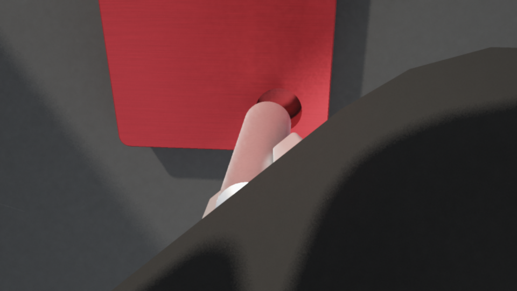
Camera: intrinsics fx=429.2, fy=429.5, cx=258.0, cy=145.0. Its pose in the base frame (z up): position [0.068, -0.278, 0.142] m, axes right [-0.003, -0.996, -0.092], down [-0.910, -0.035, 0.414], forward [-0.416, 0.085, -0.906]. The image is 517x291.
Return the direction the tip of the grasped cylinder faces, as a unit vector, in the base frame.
[0.00, 0.00, -1.00]
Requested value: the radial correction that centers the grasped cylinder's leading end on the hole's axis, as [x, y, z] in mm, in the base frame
[-0.4, -2.6, 0.0]
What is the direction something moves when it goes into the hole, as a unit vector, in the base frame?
[0.00, 0.00, -1.00]
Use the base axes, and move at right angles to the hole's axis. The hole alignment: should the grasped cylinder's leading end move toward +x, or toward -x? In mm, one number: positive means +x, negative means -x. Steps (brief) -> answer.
Move to the right ≈ 2.7 mm, along [-0.15, -0.99, 0.00]
Move away from the viewer ≈ 0.0 mm, along [-0.99, 0.15, 0.00]
x: 2.7 × -0.15 + 0.0 × -0.99 = -0.4 mm
So: -0.4
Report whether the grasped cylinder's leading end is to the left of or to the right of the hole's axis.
Left
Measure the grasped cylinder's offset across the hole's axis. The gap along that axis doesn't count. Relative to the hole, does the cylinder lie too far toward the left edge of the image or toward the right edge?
It lies too far toward the left edge.
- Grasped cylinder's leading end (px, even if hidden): (268, 121)
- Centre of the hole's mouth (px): (278, 110)
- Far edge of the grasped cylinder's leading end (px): (265, 135)
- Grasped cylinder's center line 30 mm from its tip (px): (259, 167)
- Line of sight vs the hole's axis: 20°
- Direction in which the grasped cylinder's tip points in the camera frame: [0.09, -0.41, 0.91]
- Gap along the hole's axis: 10.5 mm
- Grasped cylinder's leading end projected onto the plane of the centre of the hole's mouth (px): (270, 109)
